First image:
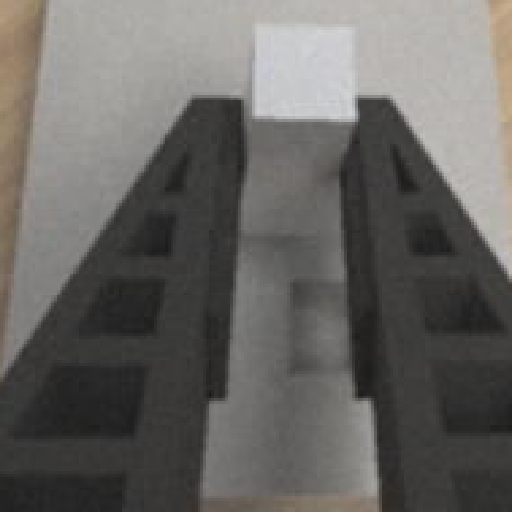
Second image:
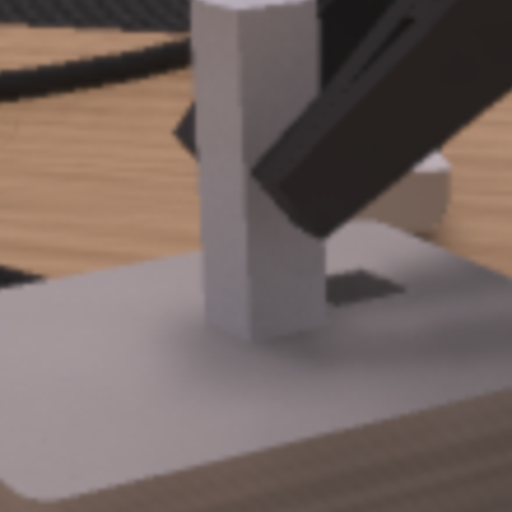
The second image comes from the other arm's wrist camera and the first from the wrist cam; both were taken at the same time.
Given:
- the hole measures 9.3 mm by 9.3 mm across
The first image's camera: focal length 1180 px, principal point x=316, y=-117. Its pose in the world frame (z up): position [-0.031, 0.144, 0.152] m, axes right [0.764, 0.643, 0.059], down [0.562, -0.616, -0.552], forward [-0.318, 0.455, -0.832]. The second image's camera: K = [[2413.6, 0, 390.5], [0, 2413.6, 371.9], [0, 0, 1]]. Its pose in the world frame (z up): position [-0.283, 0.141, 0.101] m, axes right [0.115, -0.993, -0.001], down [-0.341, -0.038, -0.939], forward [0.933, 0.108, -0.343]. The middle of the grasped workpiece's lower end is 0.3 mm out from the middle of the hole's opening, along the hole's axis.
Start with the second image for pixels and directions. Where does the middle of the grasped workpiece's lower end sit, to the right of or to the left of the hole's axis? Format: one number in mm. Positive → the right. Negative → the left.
-8.7
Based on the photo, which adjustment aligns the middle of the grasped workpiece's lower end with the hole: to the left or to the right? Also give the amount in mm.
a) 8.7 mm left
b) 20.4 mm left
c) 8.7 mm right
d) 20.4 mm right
c
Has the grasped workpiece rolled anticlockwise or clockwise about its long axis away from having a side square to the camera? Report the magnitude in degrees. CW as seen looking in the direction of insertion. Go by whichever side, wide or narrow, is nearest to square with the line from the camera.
31° anticlockwise
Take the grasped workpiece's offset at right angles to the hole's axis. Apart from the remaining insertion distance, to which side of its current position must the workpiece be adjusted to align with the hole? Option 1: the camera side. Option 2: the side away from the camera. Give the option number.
2
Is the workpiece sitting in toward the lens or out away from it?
in
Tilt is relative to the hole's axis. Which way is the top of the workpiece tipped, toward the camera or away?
away
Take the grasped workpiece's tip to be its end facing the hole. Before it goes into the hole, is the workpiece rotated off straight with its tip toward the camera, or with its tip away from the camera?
It's rotated with its tip toward the camera.
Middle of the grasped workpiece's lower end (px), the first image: x=279, y=194
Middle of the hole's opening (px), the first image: x=334, y=325
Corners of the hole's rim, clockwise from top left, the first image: x=290, y=280, x=376, y=281, x=380, y=372, x=290, y=372
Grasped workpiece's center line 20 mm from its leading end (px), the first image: x=293, y=126
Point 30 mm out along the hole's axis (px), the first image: x=360, y=240
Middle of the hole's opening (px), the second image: x=349, y=286
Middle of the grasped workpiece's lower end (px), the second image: x=265, y=323
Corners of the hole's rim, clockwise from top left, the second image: x=289, y=283, x=362, y=268, x=411, y=290, x=336, y=306
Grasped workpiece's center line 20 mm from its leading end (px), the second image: x=258, y=128
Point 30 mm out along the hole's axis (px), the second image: x=347, y=4
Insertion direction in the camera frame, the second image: [0.00, 0.94, 0.34]
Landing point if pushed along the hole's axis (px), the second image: x=265, y=326
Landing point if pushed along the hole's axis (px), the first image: x=279, y=195
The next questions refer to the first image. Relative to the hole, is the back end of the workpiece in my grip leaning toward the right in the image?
Yes
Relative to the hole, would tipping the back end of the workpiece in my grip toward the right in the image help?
No
